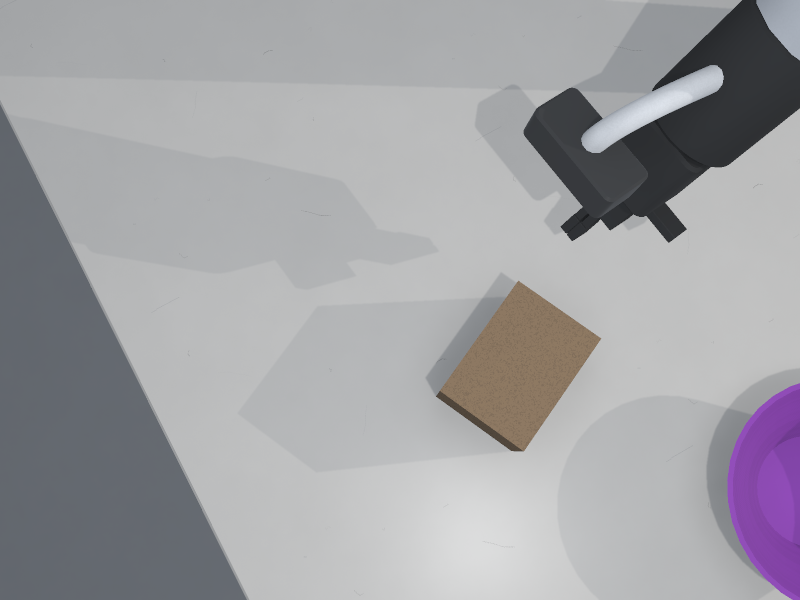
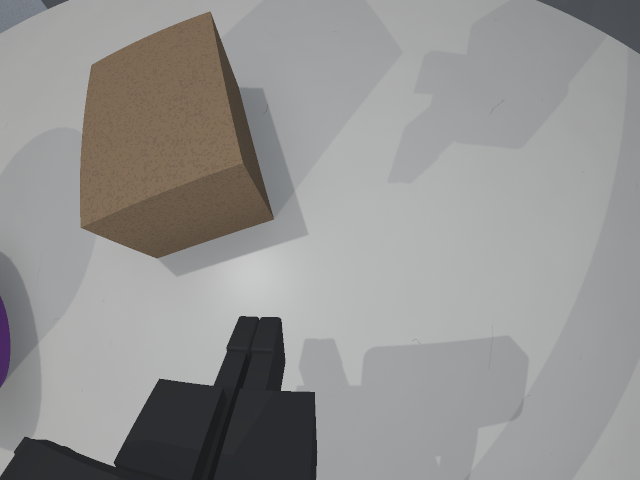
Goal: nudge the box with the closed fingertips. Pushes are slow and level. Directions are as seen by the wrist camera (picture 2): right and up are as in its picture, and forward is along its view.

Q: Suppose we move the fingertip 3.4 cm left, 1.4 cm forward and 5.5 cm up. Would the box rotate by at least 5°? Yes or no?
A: No
